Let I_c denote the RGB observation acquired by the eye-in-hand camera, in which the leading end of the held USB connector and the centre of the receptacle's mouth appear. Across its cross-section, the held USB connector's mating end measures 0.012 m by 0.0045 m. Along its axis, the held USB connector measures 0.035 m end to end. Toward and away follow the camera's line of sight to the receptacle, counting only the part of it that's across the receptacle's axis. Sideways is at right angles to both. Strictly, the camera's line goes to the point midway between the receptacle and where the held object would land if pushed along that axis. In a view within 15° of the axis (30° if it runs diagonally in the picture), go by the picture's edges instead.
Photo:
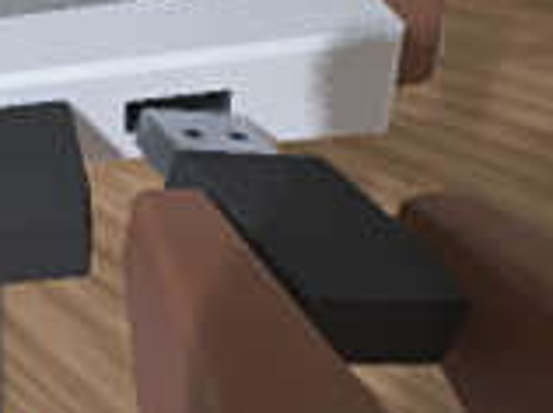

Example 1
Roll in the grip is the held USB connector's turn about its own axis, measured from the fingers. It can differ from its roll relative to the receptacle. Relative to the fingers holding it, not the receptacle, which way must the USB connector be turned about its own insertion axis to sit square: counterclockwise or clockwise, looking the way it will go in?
Counterclockwise
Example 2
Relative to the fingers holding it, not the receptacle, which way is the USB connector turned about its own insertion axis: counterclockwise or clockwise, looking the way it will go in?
Clockwise
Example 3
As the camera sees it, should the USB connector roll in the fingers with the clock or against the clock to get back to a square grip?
against the clock
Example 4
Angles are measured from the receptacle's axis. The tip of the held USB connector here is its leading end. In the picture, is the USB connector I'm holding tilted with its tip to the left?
Yes
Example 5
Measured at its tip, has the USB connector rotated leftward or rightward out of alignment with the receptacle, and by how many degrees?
Leftward, 12°
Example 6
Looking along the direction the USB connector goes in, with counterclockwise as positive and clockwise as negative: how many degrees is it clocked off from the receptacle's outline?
-18°
